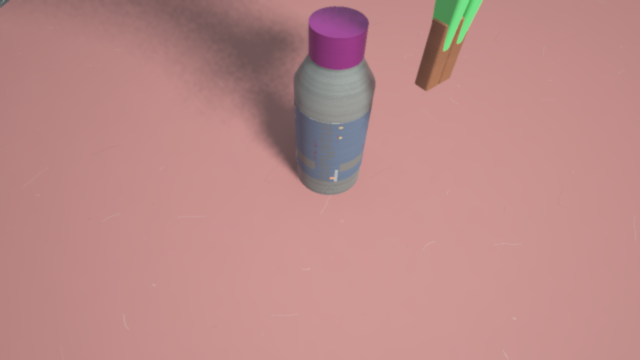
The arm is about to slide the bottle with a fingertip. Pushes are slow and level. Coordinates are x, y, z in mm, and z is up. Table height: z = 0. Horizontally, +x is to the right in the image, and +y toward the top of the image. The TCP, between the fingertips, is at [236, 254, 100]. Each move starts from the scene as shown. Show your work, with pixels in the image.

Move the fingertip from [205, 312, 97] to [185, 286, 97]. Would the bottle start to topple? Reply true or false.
Center of mass: [331, 119]
Path: [353, 15] to [315, 41]
The push is 97 mm up, and the edge of the base is 22 mm past the center of mass.
Tipping takes table friction over about 0.2, and most tables have more.
Answer: true

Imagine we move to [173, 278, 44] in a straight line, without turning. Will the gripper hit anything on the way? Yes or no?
Path of the gripper's tip: [432, 80] to [294, 131]
Height above the table: 100 mm to 44 mm
After 37 mm, a finger hits the bottle at [360, 101].
Answer: Yes

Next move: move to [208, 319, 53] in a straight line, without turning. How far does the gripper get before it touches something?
Path of the gripper's tip: [432, 80] to [349, 76]
Height above the table: 100 mm to 53 mm
After 39 mm, a finger hits the bottle at [372, 79].
Answer: About 39 mm
